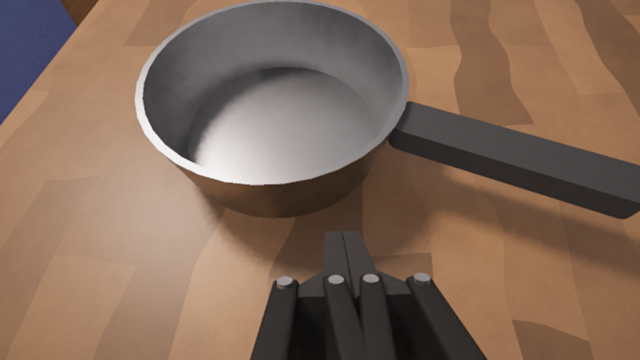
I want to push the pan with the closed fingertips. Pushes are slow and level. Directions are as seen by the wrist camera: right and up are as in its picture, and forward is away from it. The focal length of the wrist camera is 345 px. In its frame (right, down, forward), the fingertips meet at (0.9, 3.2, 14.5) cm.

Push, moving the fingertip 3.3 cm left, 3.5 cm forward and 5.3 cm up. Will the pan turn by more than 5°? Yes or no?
Yes
